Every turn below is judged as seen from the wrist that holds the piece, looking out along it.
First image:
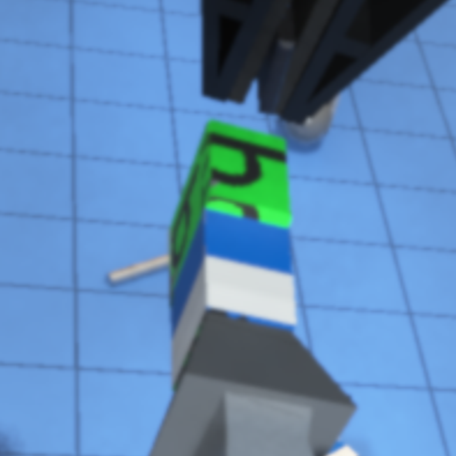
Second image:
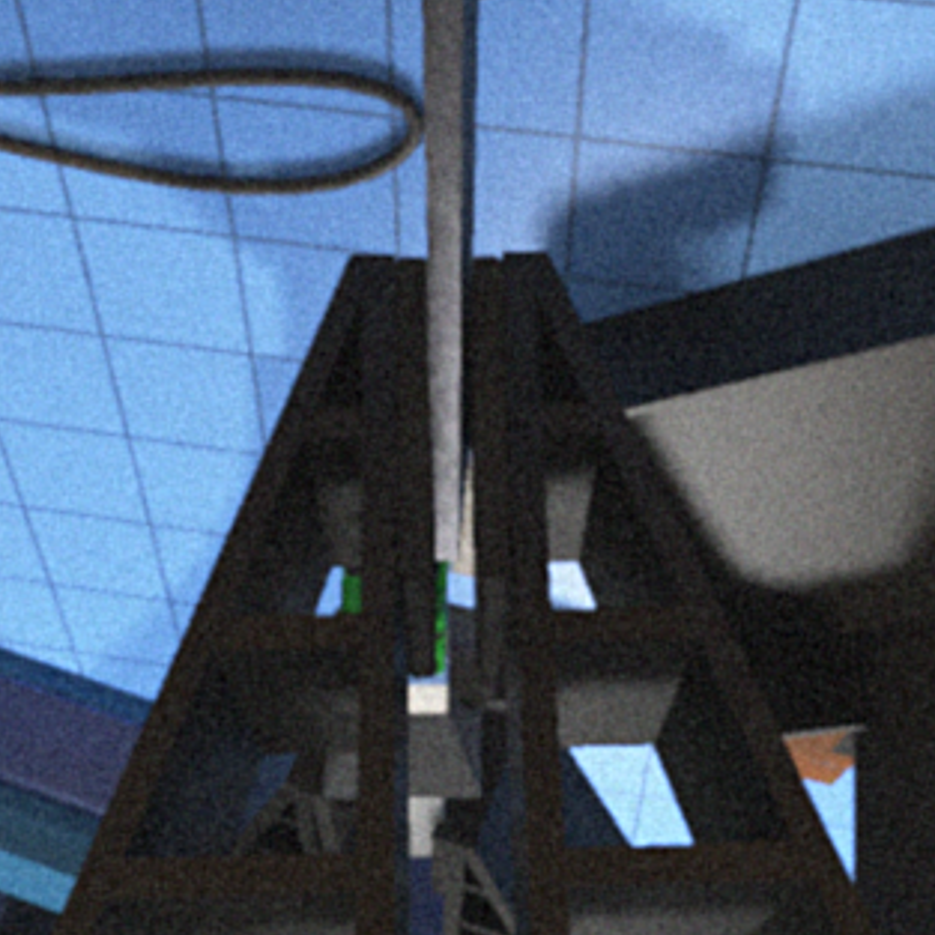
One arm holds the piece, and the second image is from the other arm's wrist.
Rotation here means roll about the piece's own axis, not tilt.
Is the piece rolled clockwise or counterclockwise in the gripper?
clockwise
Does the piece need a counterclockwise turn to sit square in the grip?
yes
